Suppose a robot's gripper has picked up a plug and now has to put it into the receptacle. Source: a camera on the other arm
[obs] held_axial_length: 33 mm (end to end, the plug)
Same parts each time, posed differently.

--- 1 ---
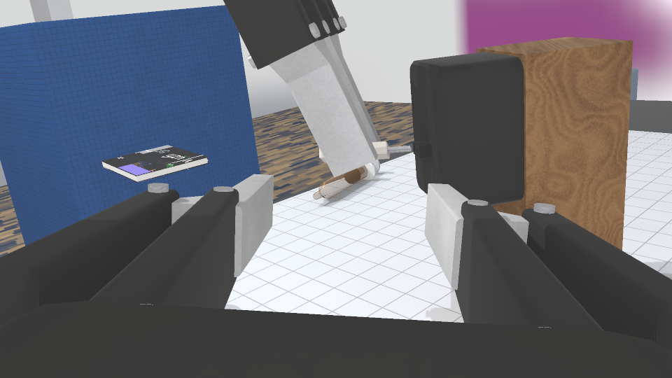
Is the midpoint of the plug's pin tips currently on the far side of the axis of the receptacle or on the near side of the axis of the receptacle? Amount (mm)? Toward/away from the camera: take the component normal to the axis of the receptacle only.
4.4 mm to the near side
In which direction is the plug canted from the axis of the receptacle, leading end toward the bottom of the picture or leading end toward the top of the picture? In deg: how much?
5 deg down
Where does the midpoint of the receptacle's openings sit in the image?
(416, 150)

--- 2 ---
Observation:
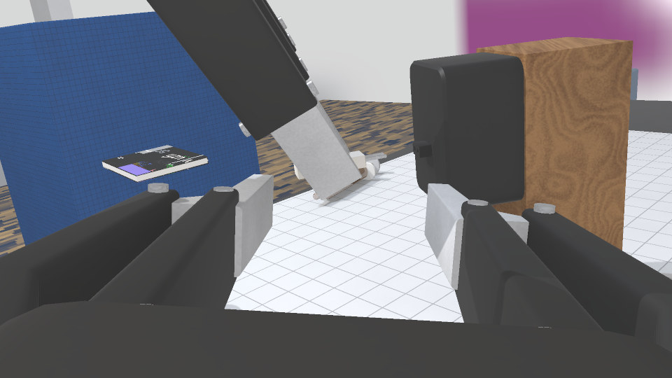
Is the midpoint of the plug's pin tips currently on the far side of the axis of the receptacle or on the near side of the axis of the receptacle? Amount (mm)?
0.0 mm
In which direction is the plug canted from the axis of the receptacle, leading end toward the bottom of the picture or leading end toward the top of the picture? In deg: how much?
2 deg up
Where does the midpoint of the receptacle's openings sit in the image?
(416, 150)

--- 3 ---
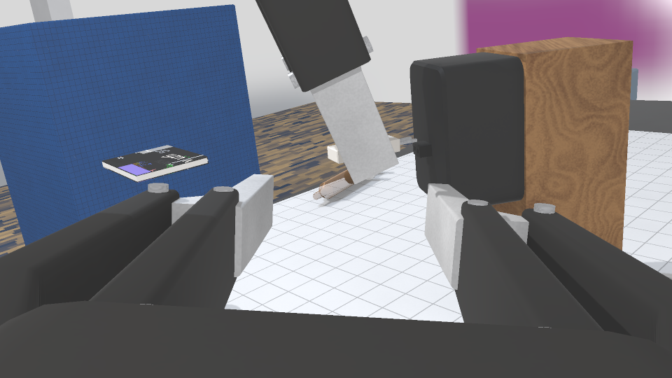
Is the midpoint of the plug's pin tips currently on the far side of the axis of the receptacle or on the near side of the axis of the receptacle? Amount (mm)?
1.2 mm to the near side
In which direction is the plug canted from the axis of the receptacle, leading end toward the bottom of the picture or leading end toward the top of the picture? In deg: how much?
2 deg up
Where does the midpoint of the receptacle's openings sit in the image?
(416, 150)

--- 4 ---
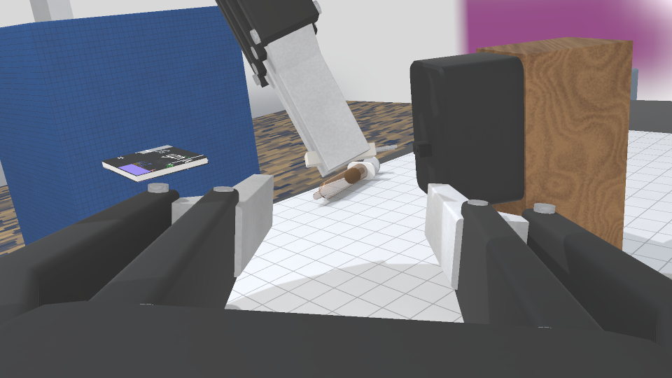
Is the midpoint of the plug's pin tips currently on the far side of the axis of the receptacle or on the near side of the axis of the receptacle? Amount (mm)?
0.6 mm to the near side
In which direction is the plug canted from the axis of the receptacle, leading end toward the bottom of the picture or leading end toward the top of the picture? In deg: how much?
0 deg
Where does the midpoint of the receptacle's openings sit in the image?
(416, 150)

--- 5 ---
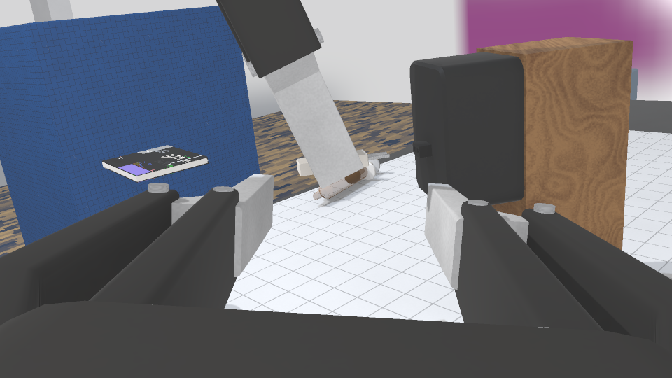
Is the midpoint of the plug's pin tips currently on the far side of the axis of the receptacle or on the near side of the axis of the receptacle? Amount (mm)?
0.0 mm
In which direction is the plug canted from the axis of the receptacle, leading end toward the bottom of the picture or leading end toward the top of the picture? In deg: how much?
0 deg
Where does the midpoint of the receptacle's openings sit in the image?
(416, 150)

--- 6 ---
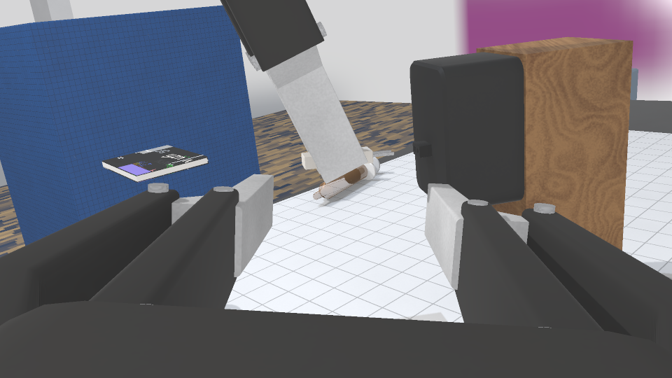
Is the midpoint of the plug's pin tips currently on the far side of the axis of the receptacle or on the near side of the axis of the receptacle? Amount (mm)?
1.0 mm to the far side
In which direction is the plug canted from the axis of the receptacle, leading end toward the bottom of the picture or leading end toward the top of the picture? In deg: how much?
3 deg down
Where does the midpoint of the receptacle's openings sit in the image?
(416, 150)

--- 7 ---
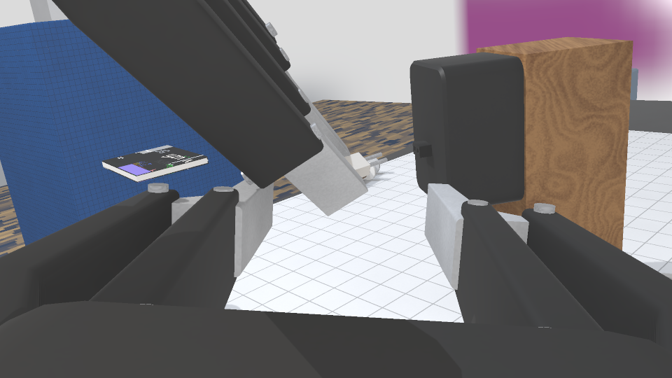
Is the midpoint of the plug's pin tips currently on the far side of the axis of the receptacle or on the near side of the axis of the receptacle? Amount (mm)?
3.1 mm to the near side
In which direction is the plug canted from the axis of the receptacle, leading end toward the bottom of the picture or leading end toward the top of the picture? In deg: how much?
9 deg up
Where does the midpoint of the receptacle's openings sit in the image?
(416, 150)

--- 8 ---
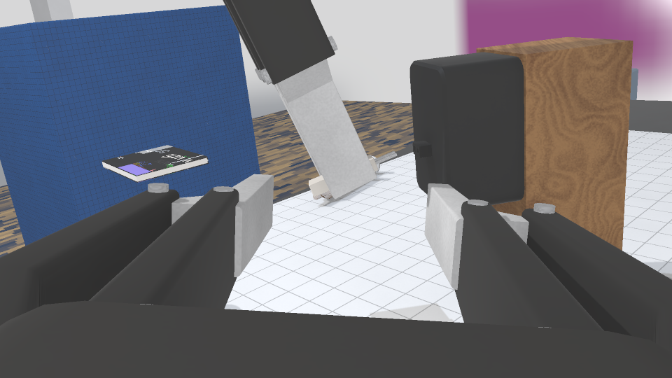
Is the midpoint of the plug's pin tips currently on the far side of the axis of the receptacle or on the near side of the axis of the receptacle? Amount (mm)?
3.1 mm to the near side
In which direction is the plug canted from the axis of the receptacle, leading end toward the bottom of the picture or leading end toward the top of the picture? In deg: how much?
14 deg up
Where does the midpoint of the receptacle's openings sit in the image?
(416, 150)
